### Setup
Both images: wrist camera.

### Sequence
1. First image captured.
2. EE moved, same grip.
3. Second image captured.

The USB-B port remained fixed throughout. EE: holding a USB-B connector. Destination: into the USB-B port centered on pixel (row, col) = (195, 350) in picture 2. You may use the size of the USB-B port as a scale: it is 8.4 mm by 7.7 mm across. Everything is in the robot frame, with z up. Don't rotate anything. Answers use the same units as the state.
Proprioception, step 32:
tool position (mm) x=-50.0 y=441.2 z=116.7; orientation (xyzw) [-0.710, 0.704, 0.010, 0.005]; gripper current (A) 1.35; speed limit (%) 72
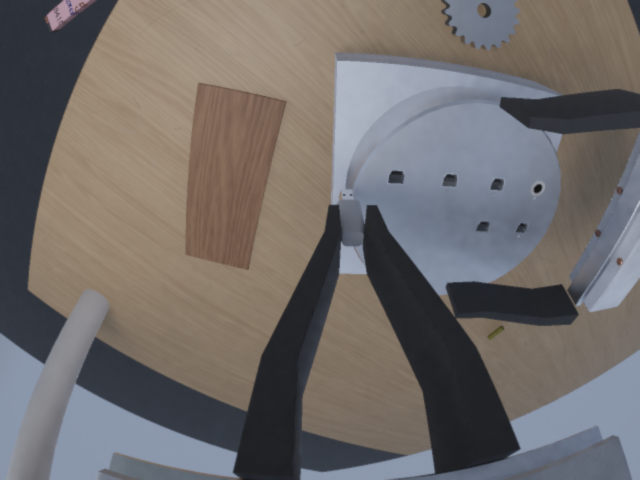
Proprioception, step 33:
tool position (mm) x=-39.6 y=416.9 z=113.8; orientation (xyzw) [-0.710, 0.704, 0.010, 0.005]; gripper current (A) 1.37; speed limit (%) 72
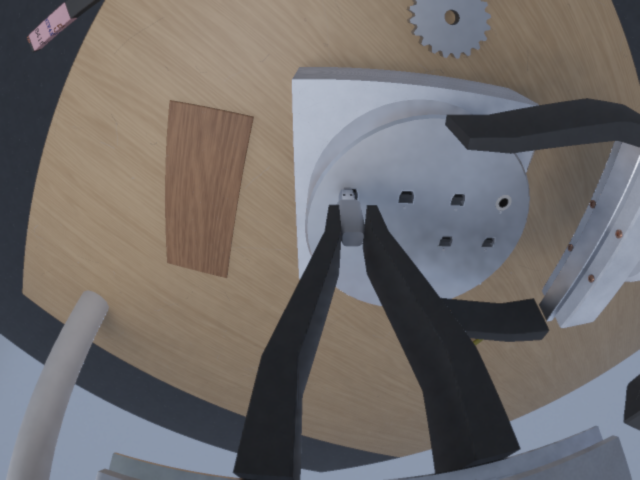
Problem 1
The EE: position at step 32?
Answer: x=-50.0 y=441.2 z=116.7

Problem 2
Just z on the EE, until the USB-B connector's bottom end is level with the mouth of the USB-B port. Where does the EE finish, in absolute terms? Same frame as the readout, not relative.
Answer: x=-39.6 y=416.9 z=111.0
